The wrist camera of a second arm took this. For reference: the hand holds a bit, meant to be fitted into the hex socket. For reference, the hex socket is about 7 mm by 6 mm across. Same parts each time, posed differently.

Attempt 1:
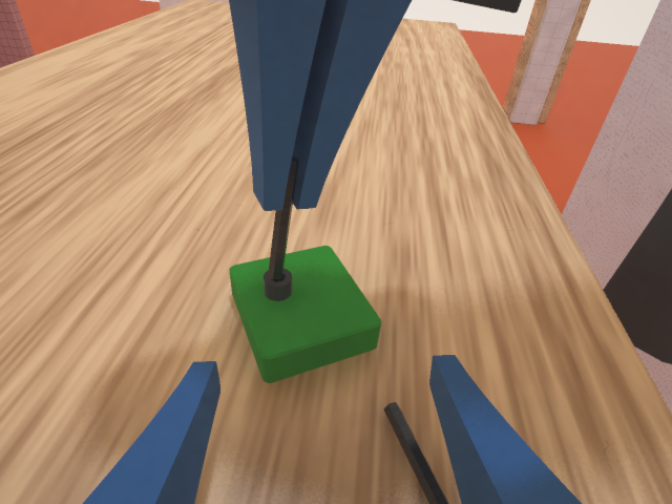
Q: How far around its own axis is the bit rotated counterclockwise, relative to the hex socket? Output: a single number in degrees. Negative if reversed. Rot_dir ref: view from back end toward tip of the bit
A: -5.6

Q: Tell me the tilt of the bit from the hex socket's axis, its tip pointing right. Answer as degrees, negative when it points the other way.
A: -7.4

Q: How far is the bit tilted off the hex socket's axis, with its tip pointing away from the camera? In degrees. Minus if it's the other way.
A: -2.4

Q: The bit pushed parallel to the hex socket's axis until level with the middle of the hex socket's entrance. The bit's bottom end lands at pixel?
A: (275, 281)

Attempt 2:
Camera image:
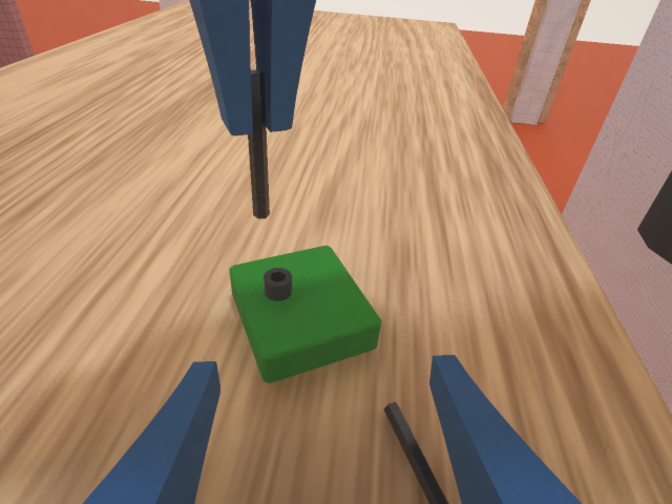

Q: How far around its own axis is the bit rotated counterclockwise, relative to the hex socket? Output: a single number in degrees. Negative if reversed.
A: -11.3

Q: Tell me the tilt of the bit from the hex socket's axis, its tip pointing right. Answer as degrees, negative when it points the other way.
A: 0.0

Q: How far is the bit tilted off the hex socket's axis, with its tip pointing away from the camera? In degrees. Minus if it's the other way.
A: 0.0

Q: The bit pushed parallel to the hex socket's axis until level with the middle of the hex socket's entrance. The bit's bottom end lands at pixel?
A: (264, 275)

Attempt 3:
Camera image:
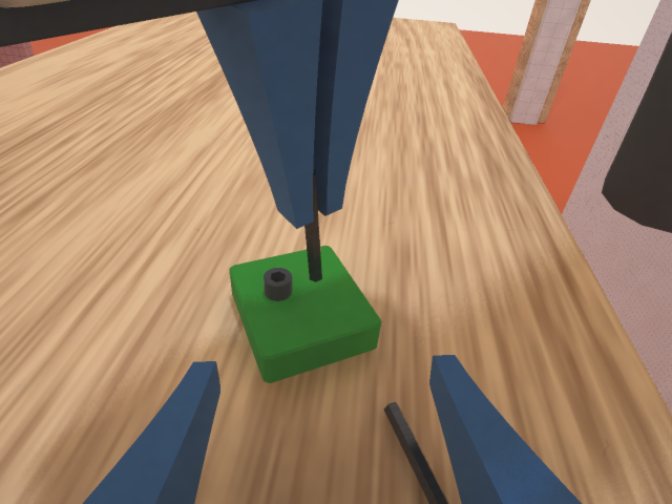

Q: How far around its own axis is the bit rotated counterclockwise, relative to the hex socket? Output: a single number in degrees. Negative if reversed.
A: 8.5

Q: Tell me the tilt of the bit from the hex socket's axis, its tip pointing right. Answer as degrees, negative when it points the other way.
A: 5.1

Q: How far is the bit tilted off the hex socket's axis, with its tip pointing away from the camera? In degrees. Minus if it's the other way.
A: 4.3

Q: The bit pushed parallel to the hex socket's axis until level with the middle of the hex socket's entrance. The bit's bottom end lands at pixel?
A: (315, 278)

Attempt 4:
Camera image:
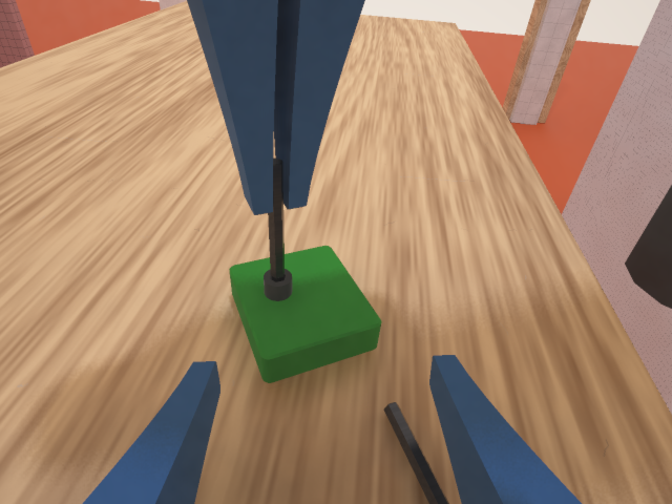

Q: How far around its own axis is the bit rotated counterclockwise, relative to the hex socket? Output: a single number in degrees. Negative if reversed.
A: 0.0

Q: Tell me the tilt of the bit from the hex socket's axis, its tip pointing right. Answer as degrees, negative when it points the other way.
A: 0.0

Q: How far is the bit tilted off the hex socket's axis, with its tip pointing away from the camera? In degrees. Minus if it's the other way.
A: 0.0

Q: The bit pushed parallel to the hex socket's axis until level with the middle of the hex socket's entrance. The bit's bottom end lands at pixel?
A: (277, 276)

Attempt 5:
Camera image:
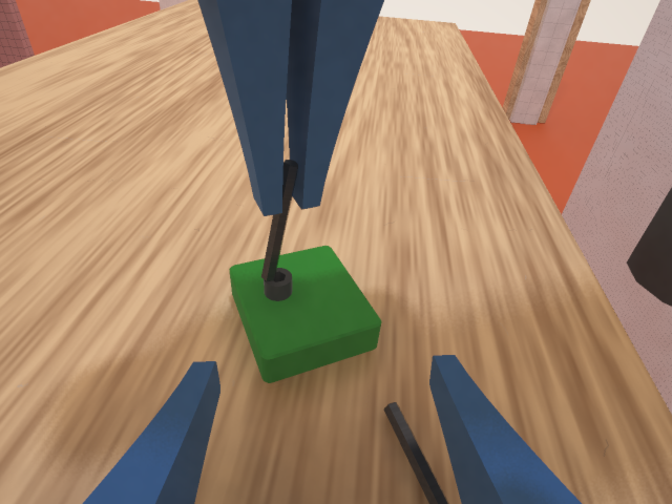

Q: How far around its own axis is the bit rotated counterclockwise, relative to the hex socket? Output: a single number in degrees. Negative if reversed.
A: -1.8

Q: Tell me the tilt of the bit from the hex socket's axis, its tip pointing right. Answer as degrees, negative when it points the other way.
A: -11.1

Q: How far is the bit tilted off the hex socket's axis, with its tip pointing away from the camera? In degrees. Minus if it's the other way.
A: -3.6

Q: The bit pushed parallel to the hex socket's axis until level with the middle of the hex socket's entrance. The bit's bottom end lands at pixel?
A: (268, 278)

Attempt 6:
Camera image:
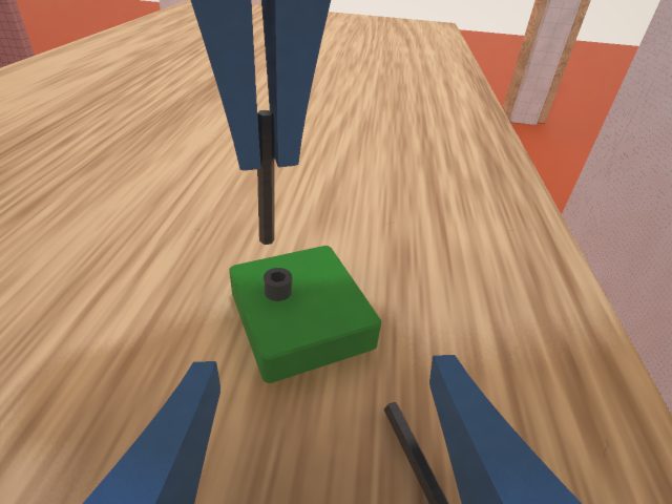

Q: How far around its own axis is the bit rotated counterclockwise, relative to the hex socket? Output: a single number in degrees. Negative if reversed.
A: -7.7

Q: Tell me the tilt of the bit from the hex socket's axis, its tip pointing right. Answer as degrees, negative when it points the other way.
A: -1.6

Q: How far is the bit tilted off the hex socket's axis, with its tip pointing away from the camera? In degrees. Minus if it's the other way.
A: -0.5

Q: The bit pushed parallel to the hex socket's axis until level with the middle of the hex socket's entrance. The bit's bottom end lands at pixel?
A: (268, 273)
